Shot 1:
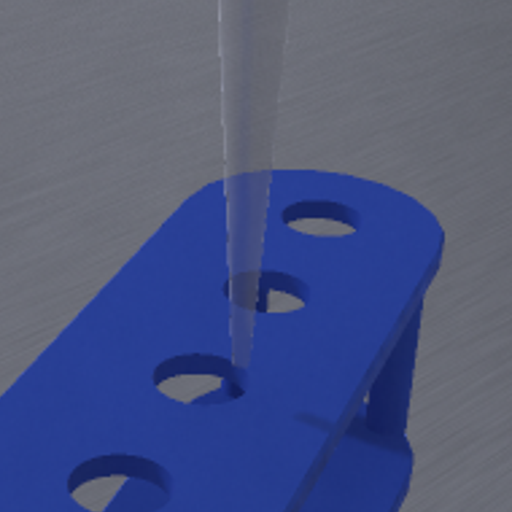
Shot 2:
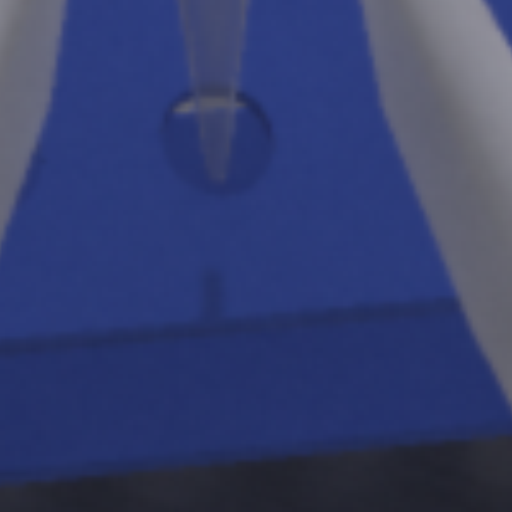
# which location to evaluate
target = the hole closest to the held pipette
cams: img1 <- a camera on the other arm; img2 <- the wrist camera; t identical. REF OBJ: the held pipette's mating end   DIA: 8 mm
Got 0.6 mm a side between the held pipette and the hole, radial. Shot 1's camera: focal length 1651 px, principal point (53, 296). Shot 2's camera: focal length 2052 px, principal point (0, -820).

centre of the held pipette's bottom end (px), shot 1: (240, 363)
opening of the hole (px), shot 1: (201, 378)
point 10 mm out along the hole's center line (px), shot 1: (207, 285)
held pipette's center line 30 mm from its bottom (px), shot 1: (252, 62)
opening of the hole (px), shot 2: (217, 138)
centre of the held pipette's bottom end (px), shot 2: (216, 172)
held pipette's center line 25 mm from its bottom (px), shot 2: (213, 19)
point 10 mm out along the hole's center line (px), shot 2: (225, 81)
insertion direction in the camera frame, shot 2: [0.01, 0.75, 0.66]
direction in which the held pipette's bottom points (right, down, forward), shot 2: [0.08, 0.75, 0.65]
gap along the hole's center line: 3.3 mm
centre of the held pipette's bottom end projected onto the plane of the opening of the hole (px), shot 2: (214, 190)
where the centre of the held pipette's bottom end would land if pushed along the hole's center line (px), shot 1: (238, 393)
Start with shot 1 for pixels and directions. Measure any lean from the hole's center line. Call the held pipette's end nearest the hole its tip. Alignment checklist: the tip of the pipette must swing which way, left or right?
left
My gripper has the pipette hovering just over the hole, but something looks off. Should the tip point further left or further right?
Further left.
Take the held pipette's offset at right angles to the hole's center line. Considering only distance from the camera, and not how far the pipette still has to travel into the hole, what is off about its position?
It is too close to the camera
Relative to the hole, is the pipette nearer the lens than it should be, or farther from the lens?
Nearer
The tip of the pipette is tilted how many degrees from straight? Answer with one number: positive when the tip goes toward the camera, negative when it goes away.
-4°
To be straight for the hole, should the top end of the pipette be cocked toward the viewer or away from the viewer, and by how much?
Away from the viewer, 4°
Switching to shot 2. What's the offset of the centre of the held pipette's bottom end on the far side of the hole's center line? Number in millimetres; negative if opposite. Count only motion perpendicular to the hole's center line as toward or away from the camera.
-4.1
